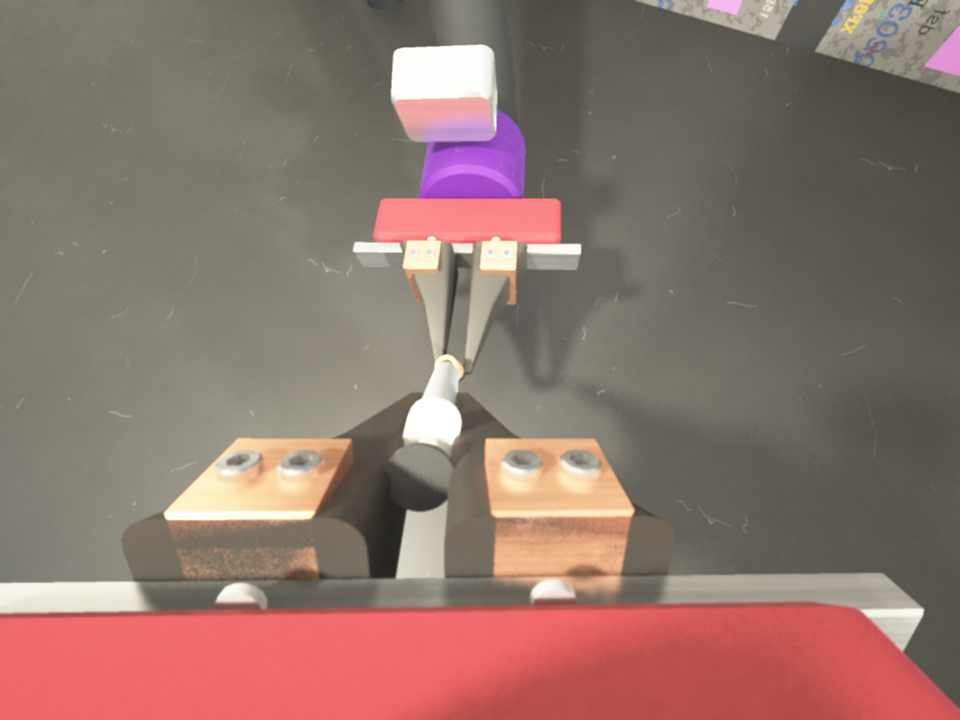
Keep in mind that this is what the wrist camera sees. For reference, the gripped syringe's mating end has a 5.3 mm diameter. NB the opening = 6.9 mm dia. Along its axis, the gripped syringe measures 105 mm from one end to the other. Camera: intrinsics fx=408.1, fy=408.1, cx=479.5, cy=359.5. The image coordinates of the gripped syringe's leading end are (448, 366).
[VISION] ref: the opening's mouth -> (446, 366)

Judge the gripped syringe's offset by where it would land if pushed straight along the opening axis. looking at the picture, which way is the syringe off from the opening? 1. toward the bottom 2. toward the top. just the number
1
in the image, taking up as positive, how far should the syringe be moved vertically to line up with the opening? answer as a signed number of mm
+1.8 mm
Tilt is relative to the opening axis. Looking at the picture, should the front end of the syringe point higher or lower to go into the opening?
lower
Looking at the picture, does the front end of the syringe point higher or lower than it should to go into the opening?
higher
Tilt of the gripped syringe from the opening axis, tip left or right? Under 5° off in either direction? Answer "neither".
Left
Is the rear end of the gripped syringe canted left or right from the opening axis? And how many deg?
Right, 9.5°
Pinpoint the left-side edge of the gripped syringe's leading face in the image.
(443, 366)
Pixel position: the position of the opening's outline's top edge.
(446, 358)
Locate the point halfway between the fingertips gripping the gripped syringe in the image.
(440, 398)
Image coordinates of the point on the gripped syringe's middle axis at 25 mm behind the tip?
(445, 378)
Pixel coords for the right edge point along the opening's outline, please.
(453, 366)
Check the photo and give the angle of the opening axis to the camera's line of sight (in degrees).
14.7°
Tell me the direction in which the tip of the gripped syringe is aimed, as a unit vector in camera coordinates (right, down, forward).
[-0.03, -0.15, 0.99]
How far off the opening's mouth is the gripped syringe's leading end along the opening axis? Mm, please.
Unclear from nearly end-on: roughly 0 to 17 mm. A look from the side would settle it.
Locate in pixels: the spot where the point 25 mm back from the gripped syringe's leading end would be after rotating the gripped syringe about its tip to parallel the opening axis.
(433, 357)
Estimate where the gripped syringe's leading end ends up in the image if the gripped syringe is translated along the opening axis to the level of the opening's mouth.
(454, 370)
